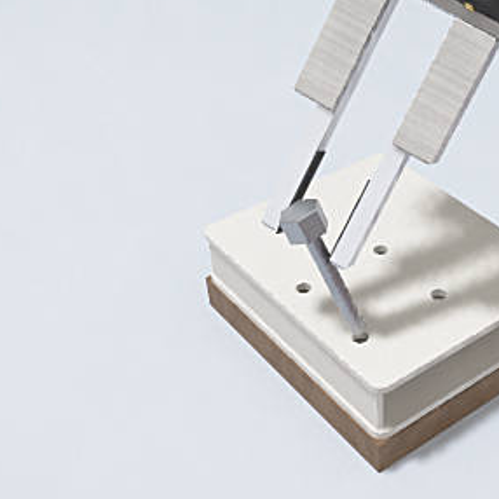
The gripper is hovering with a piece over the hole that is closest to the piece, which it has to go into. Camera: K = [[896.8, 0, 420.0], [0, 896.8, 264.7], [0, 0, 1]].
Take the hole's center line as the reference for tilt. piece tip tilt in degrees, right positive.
21

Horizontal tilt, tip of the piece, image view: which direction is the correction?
Left

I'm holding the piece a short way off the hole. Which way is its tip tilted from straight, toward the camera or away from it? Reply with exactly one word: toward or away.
toward

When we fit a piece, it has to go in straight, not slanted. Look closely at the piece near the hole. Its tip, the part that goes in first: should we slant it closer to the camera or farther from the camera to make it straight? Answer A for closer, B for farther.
B
